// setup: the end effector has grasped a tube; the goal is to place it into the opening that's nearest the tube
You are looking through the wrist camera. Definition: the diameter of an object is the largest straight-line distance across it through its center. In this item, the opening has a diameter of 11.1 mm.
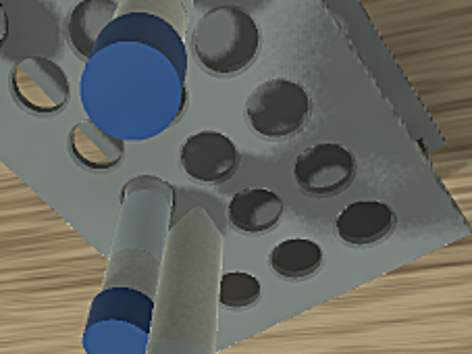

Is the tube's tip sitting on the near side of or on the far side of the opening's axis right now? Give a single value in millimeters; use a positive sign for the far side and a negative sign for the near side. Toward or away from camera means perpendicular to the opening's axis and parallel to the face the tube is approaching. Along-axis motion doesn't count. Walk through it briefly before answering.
Leading end at [198, 212], opening at [208, 159]
Gap along the axis ≈ 15.9 mm
Pushed straight in, it lands at [204, 166]
Its miss has a component of 7.3 px to the far side
Scale that way ≈ 4.4 px/mm
Offset = 7.3 / 4.4 = 1.7 mm
Answer: 1.7
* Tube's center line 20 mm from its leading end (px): [189, 282]
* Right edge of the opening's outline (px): [235, 161]
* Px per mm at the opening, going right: 5.0
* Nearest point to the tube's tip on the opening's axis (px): [202, 205]
